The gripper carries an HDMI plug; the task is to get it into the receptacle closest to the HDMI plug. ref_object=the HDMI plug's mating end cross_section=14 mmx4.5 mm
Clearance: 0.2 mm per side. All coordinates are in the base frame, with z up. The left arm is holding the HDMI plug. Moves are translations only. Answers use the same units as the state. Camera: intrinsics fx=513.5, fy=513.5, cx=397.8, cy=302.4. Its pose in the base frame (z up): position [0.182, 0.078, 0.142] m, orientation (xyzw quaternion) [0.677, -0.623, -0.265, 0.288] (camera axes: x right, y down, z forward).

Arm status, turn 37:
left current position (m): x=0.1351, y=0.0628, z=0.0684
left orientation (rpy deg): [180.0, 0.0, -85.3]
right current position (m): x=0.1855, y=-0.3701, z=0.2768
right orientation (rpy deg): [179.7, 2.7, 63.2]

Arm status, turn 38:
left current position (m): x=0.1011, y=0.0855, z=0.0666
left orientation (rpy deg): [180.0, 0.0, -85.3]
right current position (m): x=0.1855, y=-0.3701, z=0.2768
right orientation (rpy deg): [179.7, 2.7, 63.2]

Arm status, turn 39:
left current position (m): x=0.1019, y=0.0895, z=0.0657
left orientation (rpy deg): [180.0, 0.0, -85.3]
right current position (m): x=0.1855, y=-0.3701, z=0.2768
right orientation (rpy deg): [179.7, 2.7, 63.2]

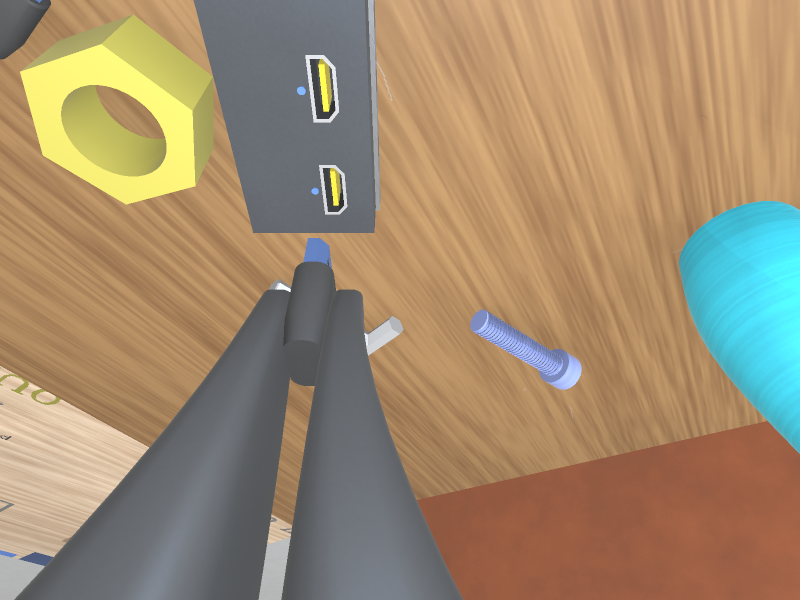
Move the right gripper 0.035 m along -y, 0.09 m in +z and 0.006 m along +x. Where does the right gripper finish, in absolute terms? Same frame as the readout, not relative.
x=0.1915, y=-0.4051, z=0.3668
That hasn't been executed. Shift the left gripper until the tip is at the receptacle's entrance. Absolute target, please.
x=0.0999, y=0.0894, z=0.0340
